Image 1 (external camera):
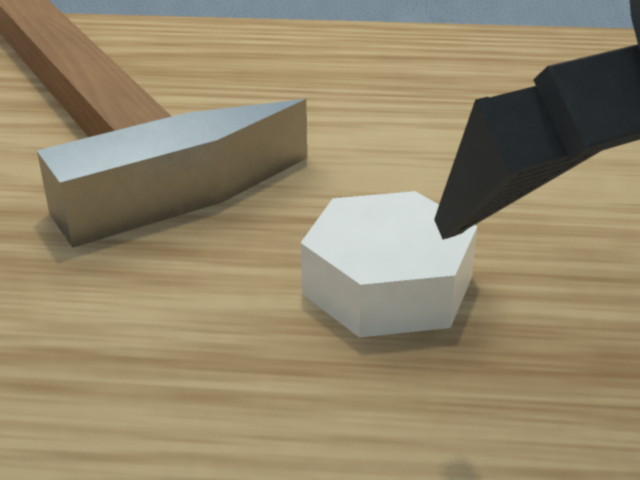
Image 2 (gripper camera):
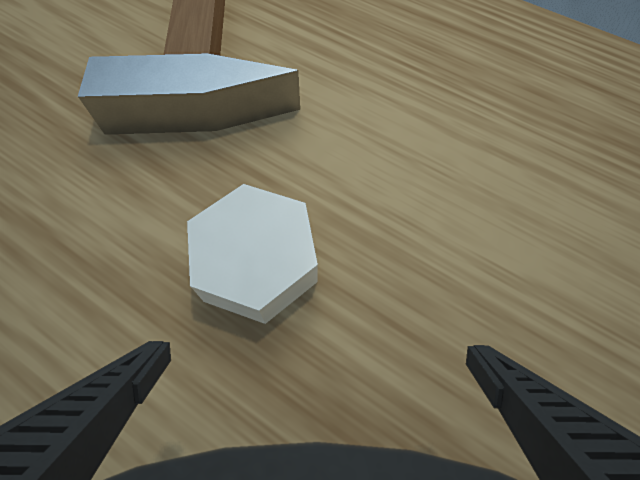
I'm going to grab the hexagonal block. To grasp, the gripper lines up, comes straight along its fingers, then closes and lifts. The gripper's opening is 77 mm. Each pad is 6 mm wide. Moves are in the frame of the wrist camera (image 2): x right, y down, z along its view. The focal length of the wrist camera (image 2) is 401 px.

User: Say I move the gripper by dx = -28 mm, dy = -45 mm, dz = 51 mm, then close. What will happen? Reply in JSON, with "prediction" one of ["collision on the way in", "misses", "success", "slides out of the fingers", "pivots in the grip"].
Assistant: {"prediction": "misses"}
